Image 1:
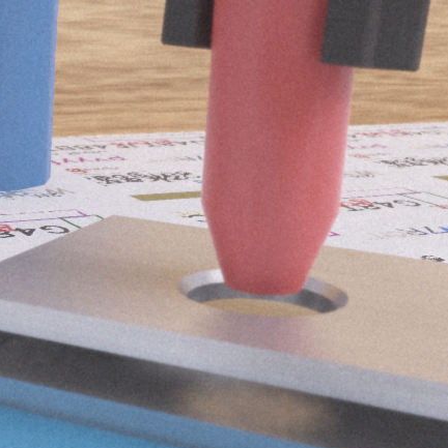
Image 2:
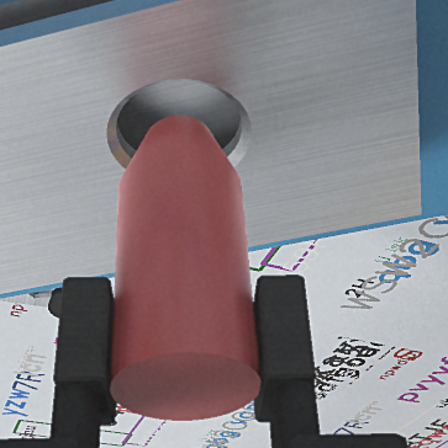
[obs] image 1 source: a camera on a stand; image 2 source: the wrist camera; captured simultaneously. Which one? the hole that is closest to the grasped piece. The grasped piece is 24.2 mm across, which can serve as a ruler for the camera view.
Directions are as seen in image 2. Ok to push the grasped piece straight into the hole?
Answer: Yes. It's lined up and straight, so push it straight in.
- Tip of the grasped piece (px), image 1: (262, 284)
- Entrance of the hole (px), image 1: (261, 291)
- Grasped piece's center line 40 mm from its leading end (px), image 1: (282, 59)
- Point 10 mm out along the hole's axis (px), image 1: (266, 237)
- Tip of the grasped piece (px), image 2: (178, 140)
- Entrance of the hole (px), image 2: (179, 136)
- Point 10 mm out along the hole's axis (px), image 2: (180, 170)
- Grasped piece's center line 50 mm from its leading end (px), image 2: (184, 349)
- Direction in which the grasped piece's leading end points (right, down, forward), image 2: [-0.03, -0.79, 0.61]
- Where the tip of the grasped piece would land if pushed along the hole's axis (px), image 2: (178, 136)
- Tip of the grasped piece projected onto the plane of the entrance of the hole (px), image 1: (262, 291)
